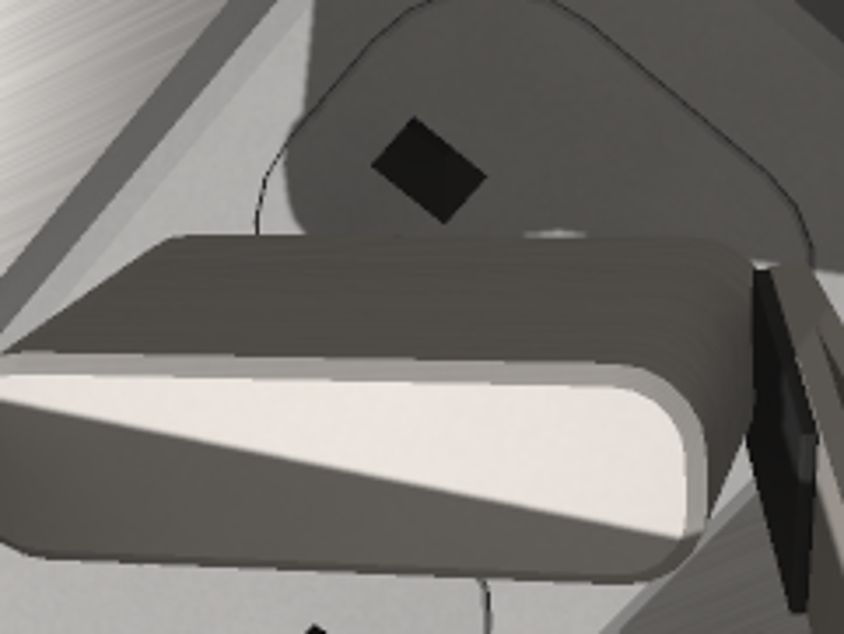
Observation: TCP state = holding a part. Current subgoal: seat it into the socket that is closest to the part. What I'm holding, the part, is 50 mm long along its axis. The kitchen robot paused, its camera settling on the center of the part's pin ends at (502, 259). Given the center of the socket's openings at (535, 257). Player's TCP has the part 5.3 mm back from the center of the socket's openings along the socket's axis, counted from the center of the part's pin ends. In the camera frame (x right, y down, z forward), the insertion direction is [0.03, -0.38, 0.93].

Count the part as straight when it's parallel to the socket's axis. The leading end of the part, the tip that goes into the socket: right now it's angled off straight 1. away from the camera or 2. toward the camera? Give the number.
1
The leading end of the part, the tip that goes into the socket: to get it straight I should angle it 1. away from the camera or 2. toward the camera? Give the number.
2
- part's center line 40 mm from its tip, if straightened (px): (515, 472)
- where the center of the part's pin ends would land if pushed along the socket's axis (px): (501, 236)
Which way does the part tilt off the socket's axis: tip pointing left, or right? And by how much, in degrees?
right, 13.8°
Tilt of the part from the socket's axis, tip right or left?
right
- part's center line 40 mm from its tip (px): (357, 421)
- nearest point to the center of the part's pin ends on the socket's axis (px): (537, 279)
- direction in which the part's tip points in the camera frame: [0.27, -0.30, 0.91]
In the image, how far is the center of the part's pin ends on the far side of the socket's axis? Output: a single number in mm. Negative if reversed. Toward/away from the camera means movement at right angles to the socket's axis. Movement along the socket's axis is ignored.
-1.9
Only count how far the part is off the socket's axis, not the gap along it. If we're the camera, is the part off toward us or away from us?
toward us
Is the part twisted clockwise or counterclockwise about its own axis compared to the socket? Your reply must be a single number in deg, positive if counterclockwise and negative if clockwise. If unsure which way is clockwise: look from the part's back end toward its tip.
44.1
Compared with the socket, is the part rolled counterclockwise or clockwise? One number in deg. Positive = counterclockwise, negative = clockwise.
44.1
